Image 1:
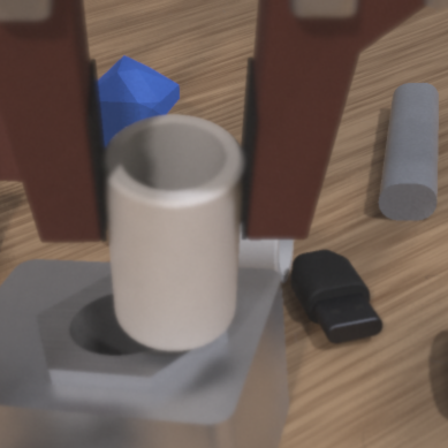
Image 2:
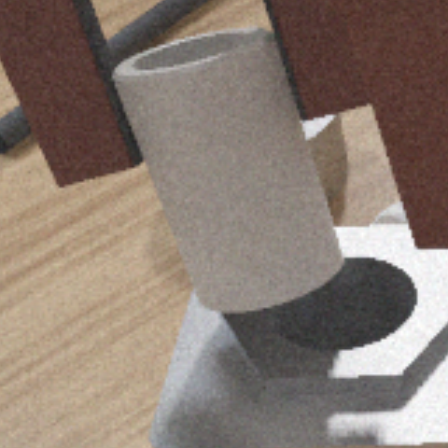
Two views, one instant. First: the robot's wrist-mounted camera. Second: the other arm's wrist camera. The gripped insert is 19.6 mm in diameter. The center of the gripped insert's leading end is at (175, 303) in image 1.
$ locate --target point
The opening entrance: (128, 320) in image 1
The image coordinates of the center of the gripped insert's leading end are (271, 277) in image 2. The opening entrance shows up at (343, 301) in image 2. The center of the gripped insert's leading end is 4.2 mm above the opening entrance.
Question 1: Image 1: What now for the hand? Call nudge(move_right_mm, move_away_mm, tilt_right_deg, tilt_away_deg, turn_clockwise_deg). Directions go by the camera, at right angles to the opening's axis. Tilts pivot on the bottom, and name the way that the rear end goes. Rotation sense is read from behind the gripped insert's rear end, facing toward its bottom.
nudge(-8.1, 3.7, -4, 17, 0)
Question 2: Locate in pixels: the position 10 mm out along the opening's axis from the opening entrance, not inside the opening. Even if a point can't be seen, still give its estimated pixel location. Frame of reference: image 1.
(119, 269)
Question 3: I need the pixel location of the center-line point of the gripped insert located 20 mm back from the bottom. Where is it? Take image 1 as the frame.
(173, 213)
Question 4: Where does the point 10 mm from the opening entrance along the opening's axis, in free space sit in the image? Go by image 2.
(333, 242)
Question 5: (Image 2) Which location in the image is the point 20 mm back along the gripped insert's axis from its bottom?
(222, 134)
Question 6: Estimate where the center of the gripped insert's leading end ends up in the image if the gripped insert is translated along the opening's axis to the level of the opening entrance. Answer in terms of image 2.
(277, 301)
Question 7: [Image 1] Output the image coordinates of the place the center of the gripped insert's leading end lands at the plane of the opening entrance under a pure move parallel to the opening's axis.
(178, 325)
